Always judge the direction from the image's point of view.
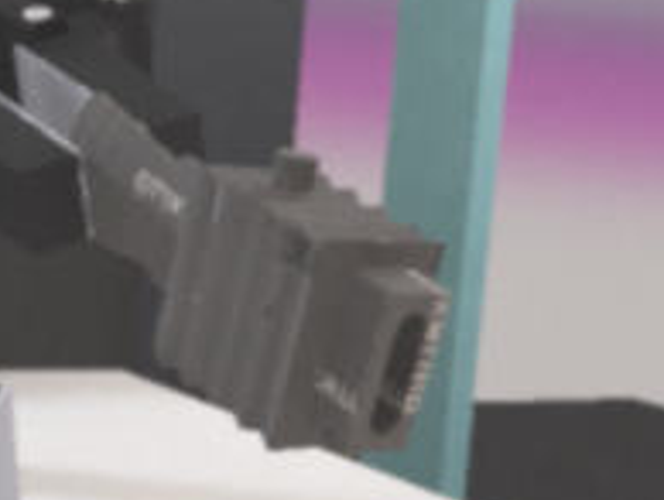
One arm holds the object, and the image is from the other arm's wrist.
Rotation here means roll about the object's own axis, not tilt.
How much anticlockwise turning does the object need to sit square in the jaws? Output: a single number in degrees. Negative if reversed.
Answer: 21
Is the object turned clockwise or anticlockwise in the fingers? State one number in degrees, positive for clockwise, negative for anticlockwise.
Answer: 21
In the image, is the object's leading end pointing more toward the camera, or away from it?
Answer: Toward
